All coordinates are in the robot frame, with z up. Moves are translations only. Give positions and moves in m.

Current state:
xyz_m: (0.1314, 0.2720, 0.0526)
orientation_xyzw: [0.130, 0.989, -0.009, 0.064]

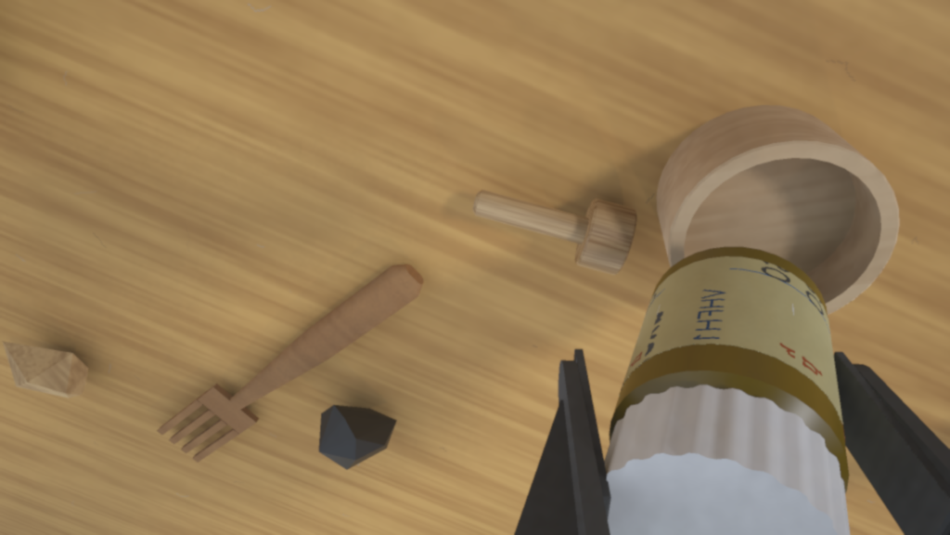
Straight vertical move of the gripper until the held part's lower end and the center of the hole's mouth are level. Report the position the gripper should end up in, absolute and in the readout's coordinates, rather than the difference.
(0.1314, 0.2720, 0.0434)
